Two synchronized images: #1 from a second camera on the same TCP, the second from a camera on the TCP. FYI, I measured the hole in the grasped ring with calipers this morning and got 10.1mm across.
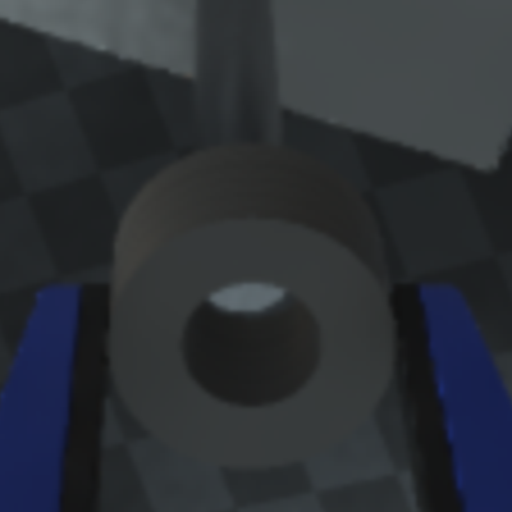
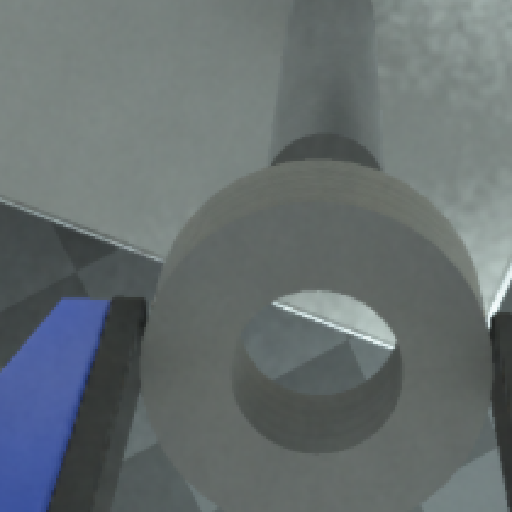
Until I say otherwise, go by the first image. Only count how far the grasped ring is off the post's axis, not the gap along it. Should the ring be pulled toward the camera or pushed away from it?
pushed
